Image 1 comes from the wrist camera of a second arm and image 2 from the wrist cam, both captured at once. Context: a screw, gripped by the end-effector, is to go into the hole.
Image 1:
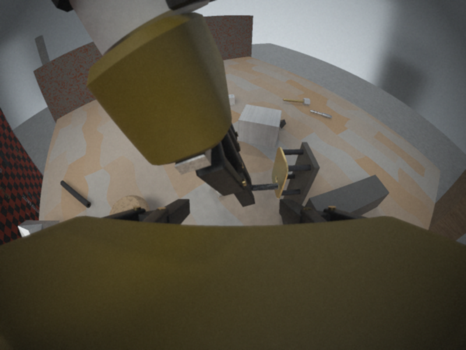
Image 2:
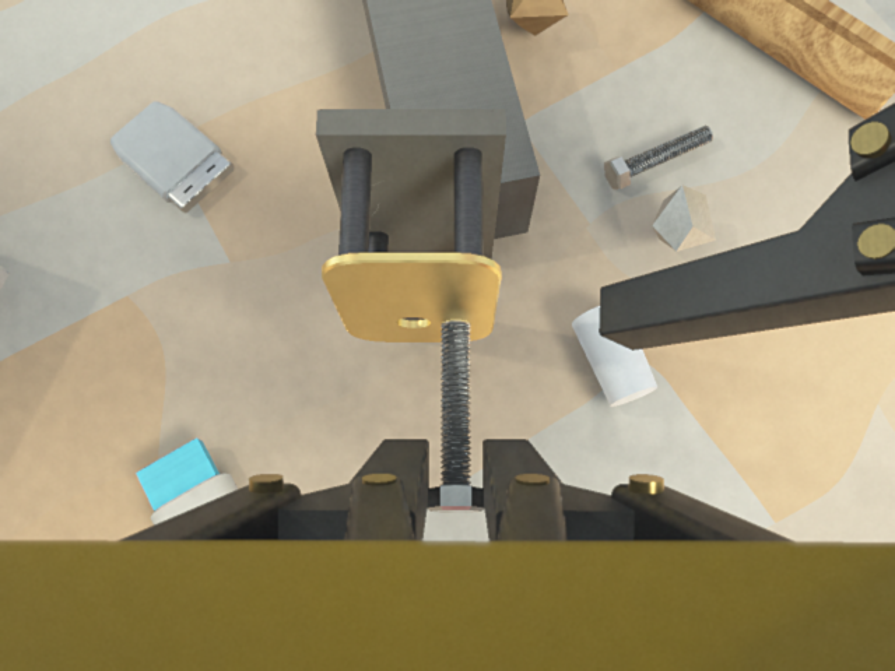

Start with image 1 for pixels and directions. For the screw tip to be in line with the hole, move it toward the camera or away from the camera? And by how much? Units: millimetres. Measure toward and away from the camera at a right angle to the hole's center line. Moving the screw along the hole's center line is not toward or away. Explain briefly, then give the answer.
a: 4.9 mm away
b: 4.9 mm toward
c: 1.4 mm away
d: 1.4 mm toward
Image 1: leading end at (278, 186), hole at (276, 179)
Image 2: leading end at (455, 323), hole at (413, 322)
Let g be the gap along the axis, d the offset away from image 1's camera, and s the offset downward in image 1
s ≈ 6.7 mm
In image 1 it looks -1.3 mm out along the axis: 0.96 g + 0.27 d - 0.01 s = -1.3
In image 2 it looks 8.3 mm across the axis (right is positive): -0.57 d + 0.82 s = 8.3
Solving: g = 0.1 mm, d = -4.9 mm
=> a
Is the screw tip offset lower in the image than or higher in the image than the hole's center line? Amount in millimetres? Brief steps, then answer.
Leading end at (278, 186), hole at (276, 179)
Gap along the axis ≈ 0.1 mm
Pushed straight in, it lands at (278, 186)
Its miss has a component of 7.4 px down in the image
Scale that way ≈ 1.11 px/mm
Offset = 7.4 / 1.11 = 6.7 mm
=> lower, 6.7 mm
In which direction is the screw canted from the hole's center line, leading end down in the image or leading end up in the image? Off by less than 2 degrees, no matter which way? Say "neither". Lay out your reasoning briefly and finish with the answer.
Leading end at (278, 186)
20 mm back along its center line: (256, 187)
If it were straight, that would be at (256, 187)
The difference has a component of 0.0 px down in the image
At about 1.15 px/mm, that's 0.0 / 1.15 = 0.0 mm
Its tail end leans asin(0.0 / 20) = 0° that way
=> neither
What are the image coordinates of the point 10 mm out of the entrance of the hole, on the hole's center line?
(265, 179)
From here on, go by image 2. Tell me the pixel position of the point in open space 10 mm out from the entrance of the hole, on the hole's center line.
(412, 371)
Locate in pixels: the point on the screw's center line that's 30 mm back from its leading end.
(455, 477)
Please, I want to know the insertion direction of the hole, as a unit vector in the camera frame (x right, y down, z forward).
[0.00, -0.96, 0.29]
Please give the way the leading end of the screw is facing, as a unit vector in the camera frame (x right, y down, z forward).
[0.00, -0.96, 0.29]
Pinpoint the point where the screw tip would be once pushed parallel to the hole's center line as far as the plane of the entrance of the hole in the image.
(455, 323)
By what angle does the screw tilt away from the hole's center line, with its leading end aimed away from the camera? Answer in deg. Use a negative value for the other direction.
0
